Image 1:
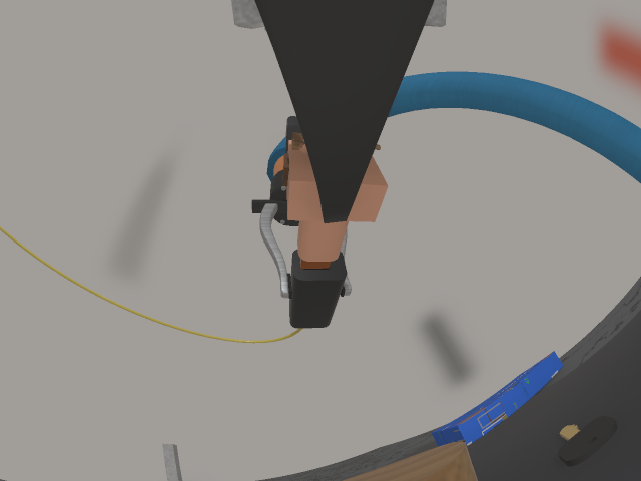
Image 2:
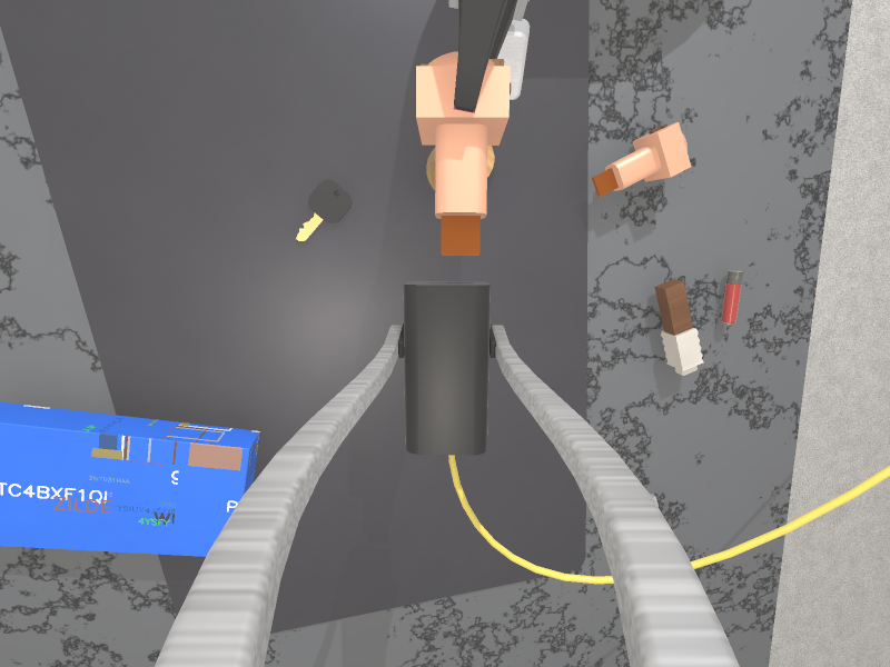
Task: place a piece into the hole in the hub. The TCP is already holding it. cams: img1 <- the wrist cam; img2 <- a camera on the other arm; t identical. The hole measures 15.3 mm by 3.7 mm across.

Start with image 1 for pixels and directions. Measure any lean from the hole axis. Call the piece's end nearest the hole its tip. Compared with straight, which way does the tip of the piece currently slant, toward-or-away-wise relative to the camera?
Away from the camera
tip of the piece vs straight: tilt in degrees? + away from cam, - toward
+3°
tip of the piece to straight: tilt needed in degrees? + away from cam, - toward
-3°
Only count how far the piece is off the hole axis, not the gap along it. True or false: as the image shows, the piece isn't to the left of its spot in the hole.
False
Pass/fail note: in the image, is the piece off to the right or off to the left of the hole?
Off to the left
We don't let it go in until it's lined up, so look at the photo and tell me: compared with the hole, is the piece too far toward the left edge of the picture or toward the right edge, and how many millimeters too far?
Toward the left edge, 1 mm
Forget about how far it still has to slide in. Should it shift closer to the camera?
No
